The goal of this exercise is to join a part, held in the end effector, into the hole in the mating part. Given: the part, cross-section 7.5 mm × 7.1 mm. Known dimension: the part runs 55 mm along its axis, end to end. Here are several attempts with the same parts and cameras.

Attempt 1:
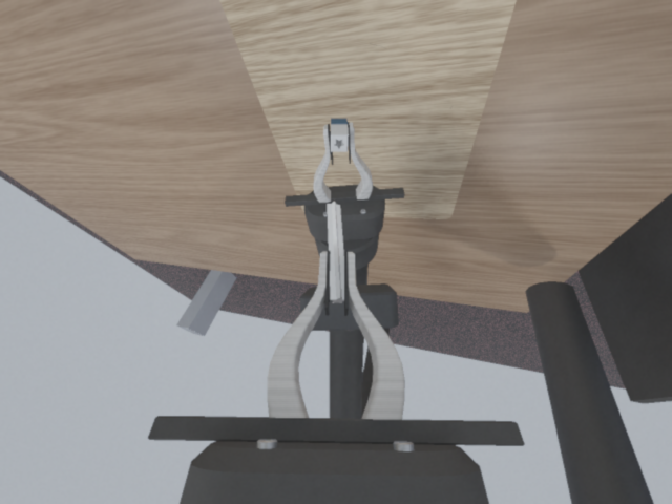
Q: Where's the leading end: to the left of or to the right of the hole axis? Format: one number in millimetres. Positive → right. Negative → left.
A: -5

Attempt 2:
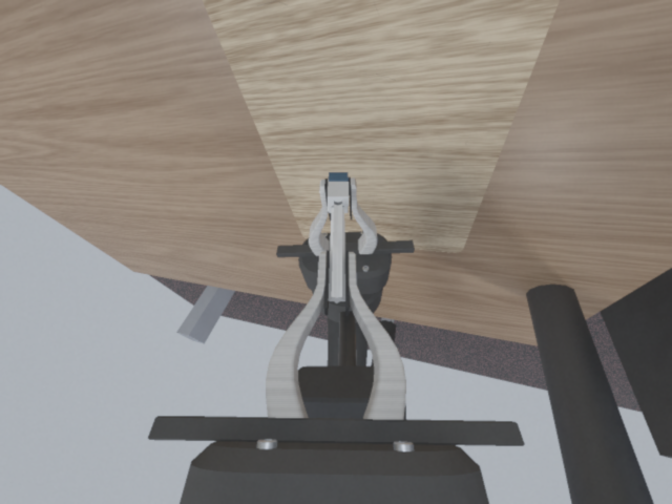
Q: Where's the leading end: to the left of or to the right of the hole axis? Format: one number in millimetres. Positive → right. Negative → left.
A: 0
